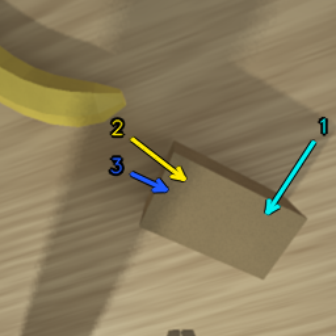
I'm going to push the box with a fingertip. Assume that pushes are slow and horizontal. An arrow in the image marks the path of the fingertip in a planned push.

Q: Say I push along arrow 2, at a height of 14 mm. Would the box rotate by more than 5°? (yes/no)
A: no
